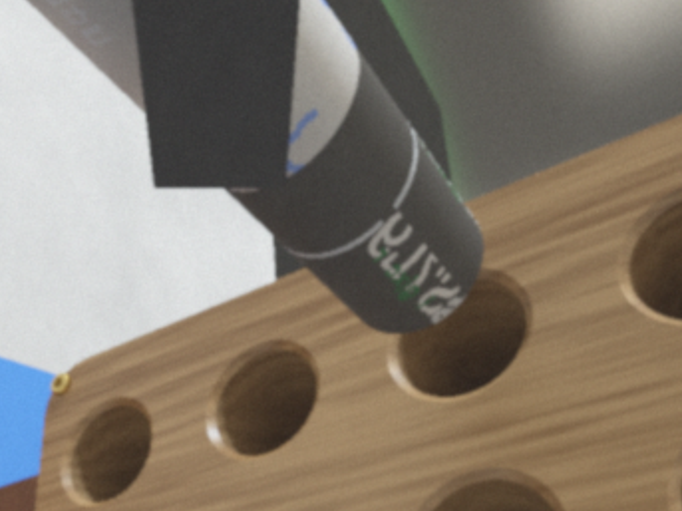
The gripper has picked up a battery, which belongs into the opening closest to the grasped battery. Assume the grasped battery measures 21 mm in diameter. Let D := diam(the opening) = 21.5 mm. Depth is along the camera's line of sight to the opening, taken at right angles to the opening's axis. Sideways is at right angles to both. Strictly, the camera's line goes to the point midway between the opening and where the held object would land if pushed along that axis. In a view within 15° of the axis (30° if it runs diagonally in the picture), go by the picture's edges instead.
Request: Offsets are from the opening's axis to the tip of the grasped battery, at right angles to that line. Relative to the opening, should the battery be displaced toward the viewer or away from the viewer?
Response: Toward the viewer

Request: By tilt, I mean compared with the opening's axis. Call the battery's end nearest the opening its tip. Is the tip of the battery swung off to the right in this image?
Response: Yes.

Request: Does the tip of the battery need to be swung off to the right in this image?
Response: No.

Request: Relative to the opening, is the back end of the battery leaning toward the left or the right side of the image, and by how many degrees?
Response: Toward the left side, 4 degrees
